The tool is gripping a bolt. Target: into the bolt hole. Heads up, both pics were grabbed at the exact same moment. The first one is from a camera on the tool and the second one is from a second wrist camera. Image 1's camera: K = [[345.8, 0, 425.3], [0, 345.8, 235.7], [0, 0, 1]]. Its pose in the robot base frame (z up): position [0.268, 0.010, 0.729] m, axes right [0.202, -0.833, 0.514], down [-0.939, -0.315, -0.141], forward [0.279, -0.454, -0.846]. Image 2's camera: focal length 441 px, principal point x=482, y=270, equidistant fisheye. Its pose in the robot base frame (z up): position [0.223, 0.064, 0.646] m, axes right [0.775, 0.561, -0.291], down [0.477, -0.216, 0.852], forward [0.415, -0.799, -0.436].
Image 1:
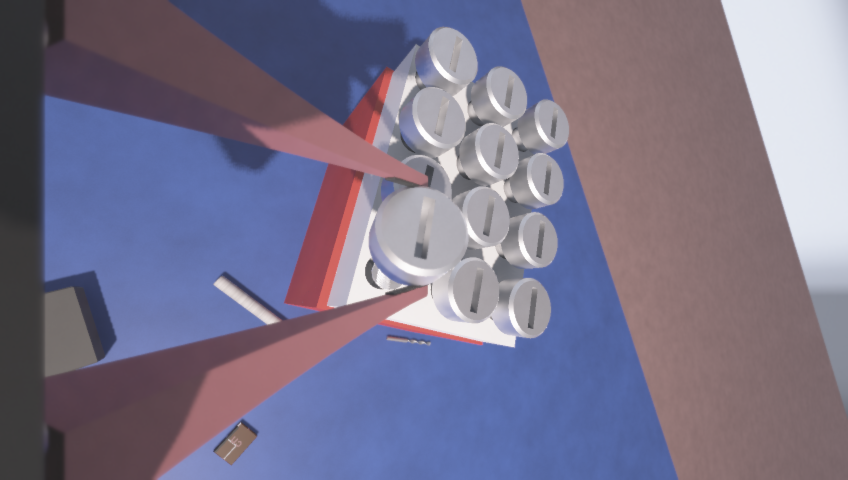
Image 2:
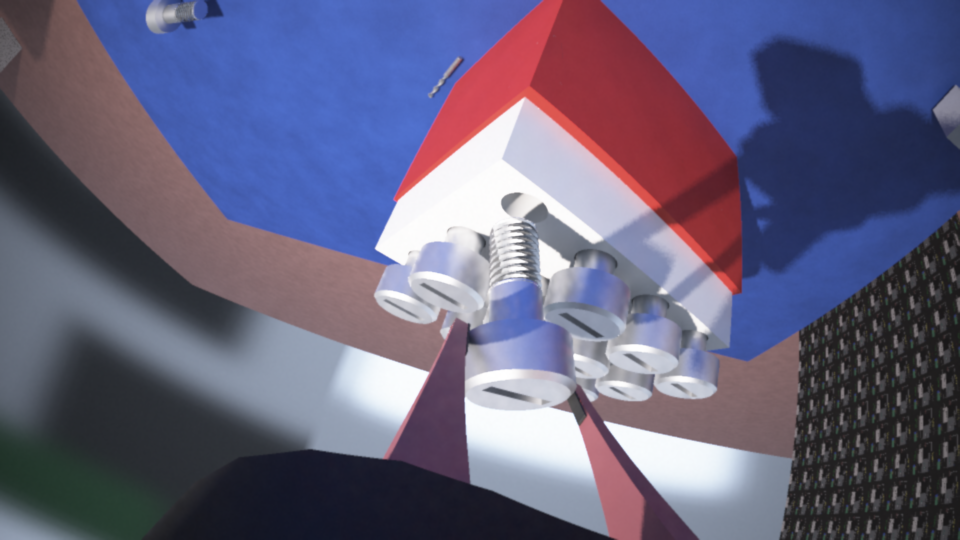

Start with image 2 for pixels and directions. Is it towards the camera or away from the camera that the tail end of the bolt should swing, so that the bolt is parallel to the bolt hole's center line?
Away
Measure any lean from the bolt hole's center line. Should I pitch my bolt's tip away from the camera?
No.
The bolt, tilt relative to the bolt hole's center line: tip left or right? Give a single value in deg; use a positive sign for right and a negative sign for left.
-15
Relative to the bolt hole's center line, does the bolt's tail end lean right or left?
Right
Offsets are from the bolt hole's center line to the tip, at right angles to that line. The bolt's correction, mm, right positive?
1.1 mm
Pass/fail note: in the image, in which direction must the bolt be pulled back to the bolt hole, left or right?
Right
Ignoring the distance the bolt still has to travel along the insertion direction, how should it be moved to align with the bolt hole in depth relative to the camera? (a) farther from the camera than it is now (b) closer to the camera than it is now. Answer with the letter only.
a
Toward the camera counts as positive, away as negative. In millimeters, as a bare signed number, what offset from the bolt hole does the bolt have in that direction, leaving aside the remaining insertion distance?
2.1
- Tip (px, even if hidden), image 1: x=388, y=273
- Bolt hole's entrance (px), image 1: x=381, y=271
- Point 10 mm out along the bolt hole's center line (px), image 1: x=388, y=270
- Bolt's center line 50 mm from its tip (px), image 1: x=412, y=242
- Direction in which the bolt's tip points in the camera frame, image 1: [-0.30, 0.35, 0.89]
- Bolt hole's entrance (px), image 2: x=524, y=208
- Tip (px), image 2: x=514, y=232
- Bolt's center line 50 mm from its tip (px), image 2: x=517, y=345
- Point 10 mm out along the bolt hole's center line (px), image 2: x=518, y=227
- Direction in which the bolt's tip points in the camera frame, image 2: [0.02, -0.82, 0.57]
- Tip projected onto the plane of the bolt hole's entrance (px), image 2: x=522, y=204
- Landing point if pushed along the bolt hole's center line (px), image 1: x=378, y=274
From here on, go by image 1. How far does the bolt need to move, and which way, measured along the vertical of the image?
1.4 mm toward the top
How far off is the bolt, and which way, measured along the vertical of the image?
1.4 mm toward the bottom
